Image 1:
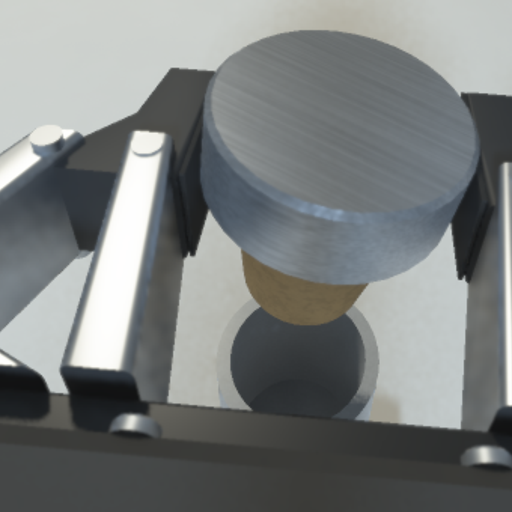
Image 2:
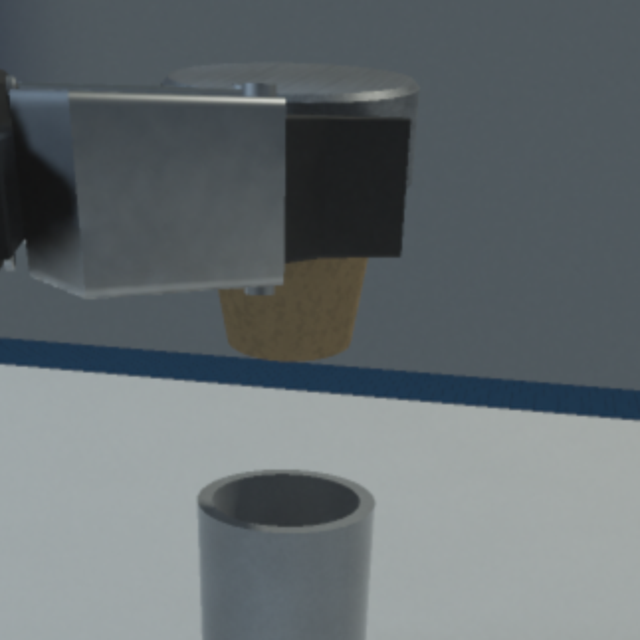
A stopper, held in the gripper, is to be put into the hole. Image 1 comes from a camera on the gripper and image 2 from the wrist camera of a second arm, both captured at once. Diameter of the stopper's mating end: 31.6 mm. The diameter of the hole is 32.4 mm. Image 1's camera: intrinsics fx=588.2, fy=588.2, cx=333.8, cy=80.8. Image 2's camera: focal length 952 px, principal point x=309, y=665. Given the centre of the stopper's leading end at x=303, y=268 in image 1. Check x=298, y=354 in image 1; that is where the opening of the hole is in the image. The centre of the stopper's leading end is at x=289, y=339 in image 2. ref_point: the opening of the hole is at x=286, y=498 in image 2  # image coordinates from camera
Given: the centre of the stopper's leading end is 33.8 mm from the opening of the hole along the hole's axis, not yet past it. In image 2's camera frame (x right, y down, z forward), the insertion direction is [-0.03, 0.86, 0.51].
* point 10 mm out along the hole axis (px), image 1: x=299, y=331
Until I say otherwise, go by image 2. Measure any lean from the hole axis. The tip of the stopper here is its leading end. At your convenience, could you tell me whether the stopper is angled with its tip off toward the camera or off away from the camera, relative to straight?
Away
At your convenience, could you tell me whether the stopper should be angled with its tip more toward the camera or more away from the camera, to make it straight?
Toward
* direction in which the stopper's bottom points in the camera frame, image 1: [-0.18, 0.77, 0.61]
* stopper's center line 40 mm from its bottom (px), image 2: x=291, y=110
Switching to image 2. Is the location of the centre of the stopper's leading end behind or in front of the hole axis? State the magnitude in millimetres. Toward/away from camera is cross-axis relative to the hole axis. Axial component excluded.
0 mm
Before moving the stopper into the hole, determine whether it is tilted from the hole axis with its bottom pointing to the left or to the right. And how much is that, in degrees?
right, 0.5 degrees
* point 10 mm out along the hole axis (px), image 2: x=287, y=454
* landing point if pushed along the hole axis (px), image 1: x=299, y=354
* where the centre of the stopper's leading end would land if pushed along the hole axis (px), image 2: x=286, y=499
